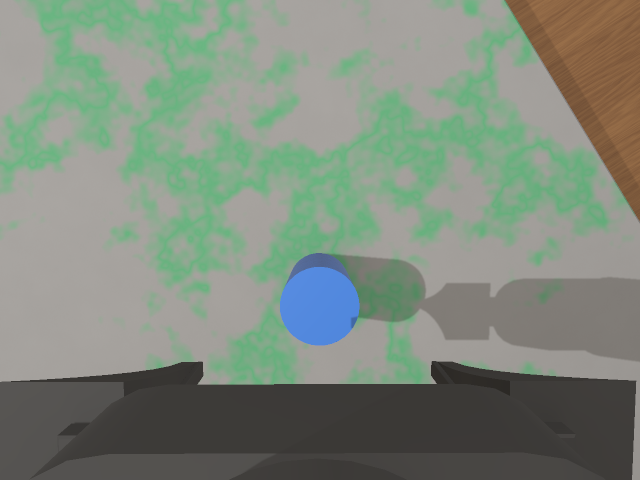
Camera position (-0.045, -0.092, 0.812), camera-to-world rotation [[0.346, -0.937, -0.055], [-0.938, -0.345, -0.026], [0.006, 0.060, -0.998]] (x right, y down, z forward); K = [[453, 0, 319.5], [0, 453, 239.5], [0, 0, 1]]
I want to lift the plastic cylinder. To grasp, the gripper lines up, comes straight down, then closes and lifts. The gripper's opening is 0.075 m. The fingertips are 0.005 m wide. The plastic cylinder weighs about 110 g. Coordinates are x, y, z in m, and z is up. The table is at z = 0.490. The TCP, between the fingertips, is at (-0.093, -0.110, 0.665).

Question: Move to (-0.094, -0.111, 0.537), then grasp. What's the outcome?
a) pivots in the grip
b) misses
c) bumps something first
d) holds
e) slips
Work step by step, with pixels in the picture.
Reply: Open fingertips: (258, 298) and (380, 298)
Their height above the table: 0.047 m
Way in: clear.
The fingers overlap it by 0.036 m from their tips.
Width at the pads: 0.041 m
Once gripped, the pads press on it about 5° from head-on.
Weight: about 110 g
Center of mass: (319, 292), 0.003 m horizontally from the middle of where it's gripped
The pads can hold that.
Answer: d
